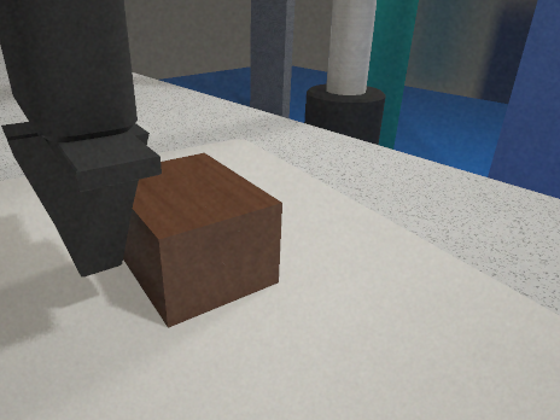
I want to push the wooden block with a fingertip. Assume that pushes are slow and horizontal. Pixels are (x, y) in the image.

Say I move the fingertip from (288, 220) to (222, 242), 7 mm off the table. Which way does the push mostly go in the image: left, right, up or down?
left

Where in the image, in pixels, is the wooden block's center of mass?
(189, 227)

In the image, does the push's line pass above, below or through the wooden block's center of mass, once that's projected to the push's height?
Through it

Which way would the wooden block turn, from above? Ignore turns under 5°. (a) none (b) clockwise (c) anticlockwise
a
